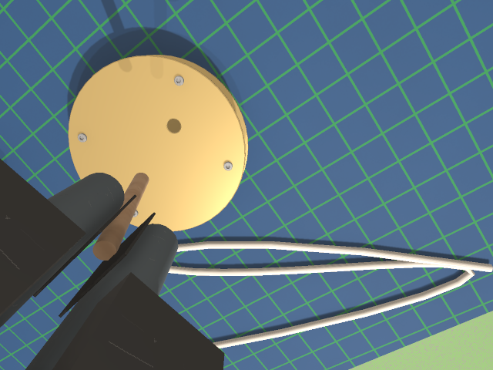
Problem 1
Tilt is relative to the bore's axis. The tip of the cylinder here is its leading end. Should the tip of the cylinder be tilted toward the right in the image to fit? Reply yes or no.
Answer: yes
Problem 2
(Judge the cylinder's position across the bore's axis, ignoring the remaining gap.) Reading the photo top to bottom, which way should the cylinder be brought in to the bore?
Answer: Toward the top
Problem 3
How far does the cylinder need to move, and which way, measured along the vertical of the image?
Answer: 10.4 mm toward the top
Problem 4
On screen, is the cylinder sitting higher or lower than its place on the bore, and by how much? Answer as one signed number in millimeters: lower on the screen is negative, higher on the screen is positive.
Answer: -10.4 mm
